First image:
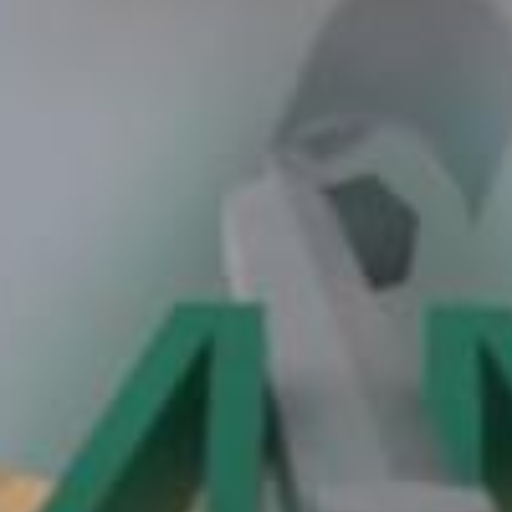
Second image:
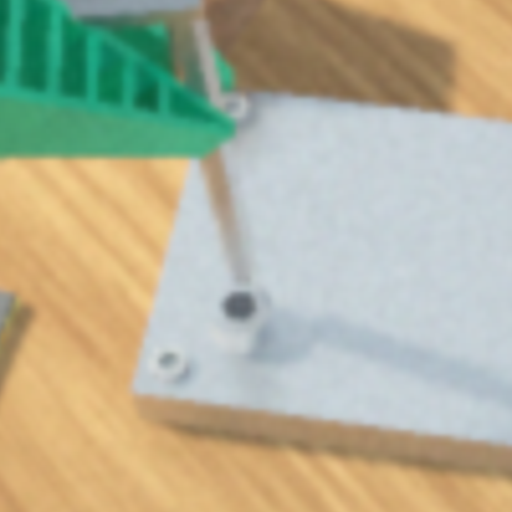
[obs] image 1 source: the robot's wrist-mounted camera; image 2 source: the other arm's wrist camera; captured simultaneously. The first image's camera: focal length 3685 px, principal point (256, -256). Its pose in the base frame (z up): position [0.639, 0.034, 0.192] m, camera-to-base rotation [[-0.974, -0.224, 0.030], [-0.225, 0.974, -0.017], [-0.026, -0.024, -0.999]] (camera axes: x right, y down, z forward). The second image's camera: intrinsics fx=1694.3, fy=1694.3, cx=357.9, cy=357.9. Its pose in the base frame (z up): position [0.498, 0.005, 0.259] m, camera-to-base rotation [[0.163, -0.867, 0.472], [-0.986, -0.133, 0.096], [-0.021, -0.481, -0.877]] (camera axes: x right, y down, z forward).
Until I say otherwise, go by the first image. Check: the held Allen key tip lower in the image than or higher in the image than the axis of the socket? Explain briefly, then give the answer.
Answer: Leading end at (275, 225), socket at (357, 237)
Gap along the axis ≈ 4.6 mm
Pushed straight in, it lands at (277, 214)
Its miss has a component of 22.4 px toward the top of the picture
Scale that way ≈ 21.13 px/mm
Offset = 22.4 / 21.13 = 1.1 mm
=> higher
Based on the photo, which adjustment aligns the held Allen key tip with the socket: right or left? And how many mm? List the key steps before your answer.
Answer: Leading end at (275, 225), socket at (357, 237)
Gap along the axis ≈ 4.6 mm
Pushed straight in, it lands at (277, 214)
Its miss has a component of 80.0 px left
Scale that way ≈ 21.07 px/mm
Offset = 80.0 / 21.07 = 3.8 mm
=> 3.8 mm right
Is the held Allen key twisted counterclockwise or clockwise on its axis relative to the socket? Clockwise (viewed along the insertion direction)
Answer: counterclockwise
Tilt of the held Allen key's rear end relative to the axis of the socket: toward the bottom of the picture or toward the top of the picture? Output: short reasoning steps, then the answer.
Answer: Leading end at (275, 225)
50 mm back along its center line: (345, 434)
If it were straight, that would be at (244, 388)
The difference has a component of 46.2 px toward the bottom of the picture
At about 30.74 px/mm, that's 46.2 / 30.74 = 1.5 mm
Its rear end leans asin(1.5 / 50) = 2° that way, so its leading end points toward the top of the picture
=> down
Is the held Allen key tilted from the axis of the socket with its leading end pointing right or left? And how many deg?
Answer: 4° left
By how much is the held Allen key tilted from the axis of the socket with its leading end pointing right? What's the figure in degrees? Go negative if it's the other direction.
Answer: -4
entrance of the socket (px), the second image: (239, 306)
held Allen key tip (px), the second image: (242, 271)
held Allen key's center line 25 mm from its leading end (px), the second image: (225, 194)
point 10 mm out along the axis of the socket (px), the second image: (234, 274)
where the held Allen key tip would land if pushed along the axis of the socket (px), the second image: (245, 286)
